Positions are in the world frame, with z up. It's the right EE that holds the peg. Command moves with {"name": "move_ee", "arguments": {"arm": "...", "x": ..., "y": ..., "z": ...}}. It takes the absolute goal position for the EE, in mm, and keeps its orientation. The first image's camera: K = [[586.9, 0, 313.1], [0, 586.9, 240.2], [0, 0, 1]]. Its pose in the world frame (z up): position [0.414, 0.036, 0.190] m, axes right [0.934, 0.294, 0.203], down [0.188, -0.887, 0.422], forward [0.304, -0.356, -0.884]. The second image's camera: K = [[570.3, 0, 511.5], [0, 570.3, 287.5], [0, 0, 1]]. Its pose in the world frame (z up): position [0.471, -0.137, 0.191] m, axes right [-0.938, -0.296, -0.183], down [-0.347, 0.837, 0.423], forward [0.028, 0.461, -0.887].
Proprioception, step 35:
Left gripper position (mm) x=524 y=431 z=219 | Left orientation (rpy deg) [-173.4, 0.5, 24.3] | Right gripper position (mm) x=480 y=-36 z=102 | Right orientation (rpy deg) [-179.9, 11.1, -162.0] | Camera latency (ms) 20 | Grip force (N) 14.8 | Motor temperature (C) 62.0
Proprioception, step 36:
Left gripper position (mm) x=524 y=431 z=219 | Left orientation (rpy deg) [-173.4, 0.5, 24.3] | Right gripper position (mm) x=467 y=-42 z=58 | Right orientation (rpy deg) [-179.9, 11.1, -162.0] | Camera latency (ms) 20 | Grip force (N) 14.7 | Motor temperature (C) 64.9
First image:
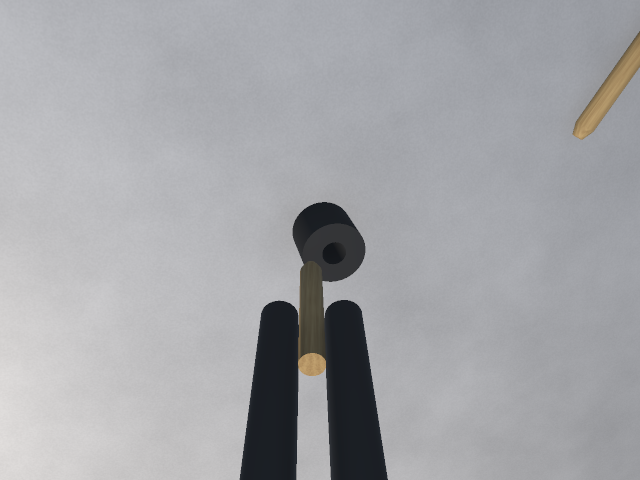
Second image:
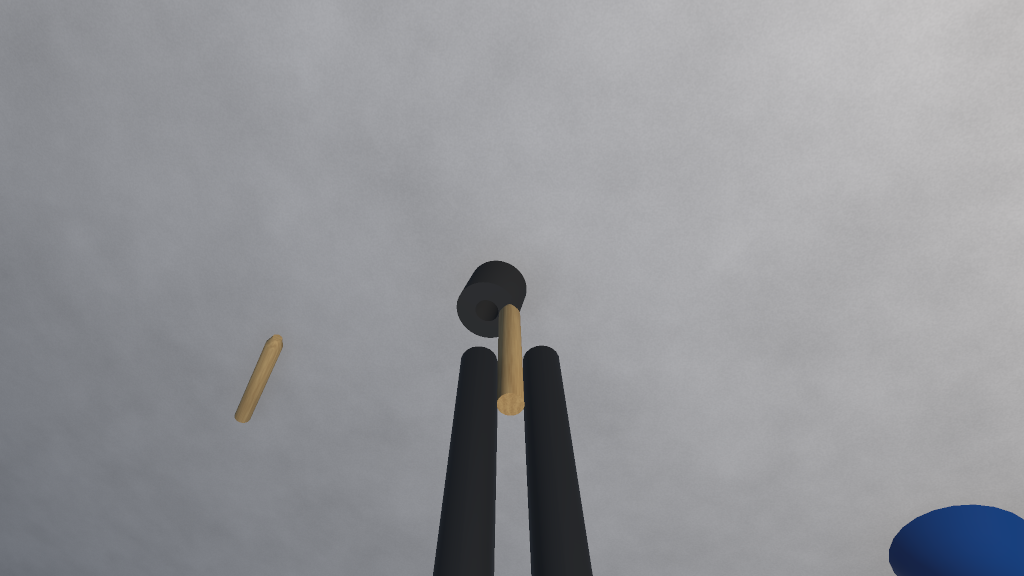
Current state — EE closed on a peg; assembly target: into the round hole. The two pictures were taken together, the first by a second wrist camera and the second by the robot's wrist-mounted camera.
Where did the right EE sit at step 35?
x=480 y=-36 z=102
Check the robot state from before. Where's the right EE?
x=467 y=-42 z=58
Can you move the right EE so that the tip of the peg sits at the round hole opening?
{"name": "move_ee", "arguments": {"arm": "right", "x": 474, "y": -37, "z": 55}}
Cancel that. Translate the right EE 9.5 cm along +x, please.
{"name": "move_ee", "arguments": {"arm": "right", "x": 562, "y": -42, "z": 58}}
